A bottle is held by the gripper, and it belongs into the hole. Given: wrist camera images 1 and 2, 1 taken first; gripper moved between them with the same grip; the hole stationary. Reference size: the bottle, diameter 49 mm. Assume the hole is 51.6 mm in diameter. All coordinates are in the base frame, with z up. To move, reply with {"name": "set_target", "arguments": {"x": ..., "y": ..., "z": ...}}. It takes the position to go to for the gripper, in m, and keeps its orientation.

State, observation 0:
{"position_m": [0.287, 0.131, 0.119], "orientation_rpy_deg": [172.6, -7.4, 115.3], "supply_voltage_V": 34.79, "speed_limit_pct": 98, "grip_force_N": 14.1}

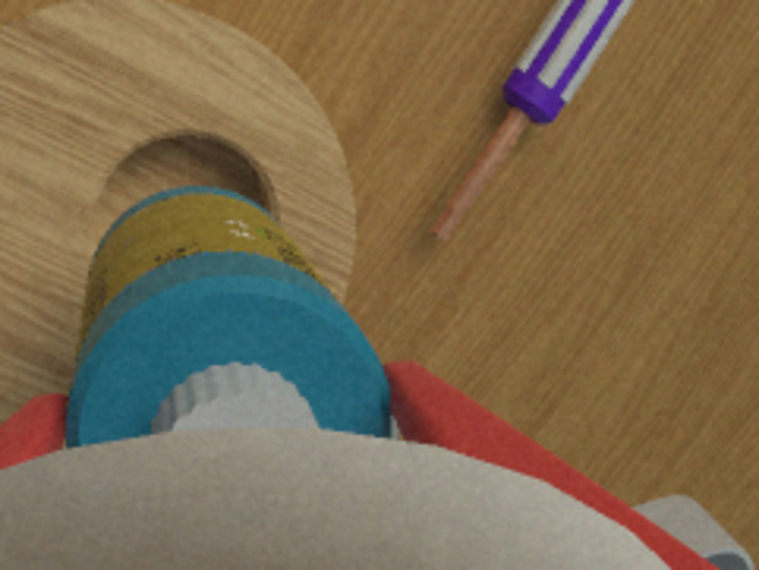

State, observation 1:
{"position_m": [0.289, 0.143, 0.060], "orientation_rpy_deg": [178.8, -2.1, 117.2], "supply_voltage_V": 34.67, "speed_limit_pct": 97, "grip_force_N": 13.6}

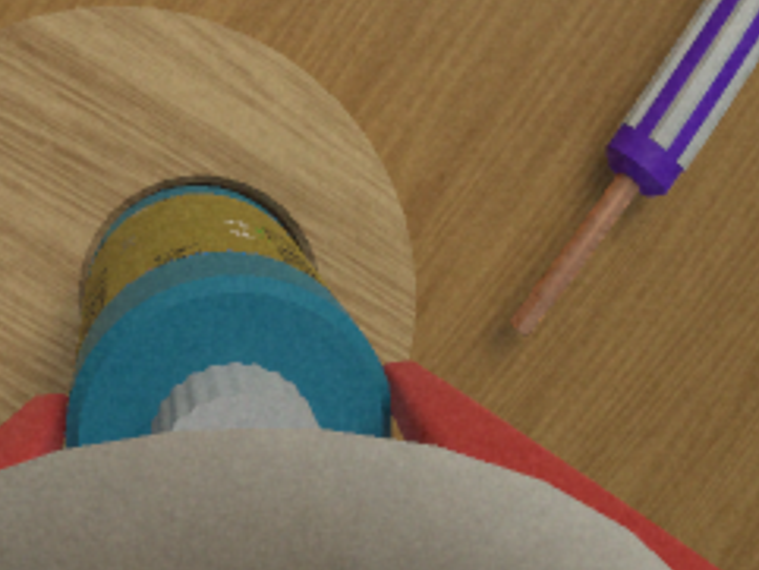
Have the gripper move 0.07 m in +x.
{"name": "set_target", "arguments": {"x": 0.359, "y": 0.143, "z": 0.060}}
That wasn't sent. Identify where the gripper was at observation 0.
[0.287, 0.131, 0.119]
